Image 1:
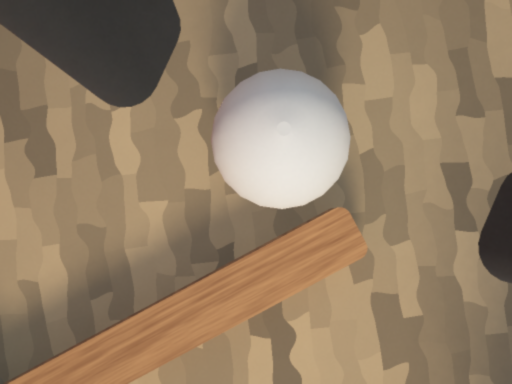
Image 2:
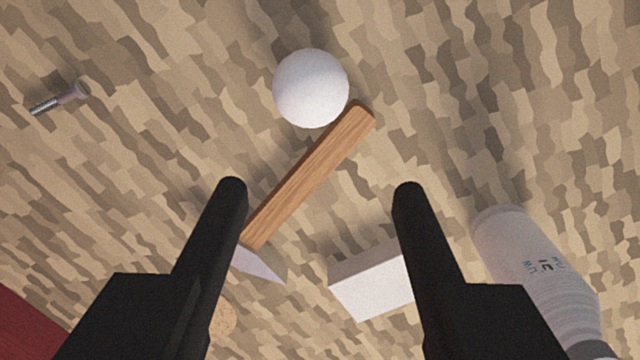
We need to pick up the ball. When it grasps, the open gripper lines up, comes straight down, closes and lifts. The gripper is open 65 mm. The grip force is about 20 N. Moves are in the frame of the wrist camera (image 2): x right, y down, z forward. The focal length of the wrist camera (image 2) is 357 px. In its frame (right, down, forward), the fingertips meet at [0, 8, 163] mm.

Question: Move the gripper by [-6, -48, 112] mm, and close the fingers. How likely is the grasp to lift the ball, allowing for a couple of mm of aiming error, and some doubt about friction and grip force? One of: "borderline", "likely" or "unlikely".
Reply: unlikely

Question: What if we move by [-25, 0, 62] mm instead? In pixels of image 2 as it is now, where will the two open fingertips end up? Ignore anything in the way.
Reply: [228, 191] and [331, 194]

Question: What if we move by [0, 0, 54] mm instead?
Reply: [266, 191] and [373, 195]

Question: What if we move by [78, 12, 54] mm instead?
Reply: [394, 212] and [502, 215]

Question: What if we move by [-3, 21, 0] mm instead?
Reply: [241, 242] and [384, 246]

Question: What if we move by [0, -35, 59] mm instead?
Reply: [267, 135] and [372, 138]

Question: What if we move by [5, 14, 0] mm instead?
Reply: [260, 225] and [402, 230]

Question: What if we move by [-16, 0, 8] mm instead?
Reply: [218, 195] and [354, 199]
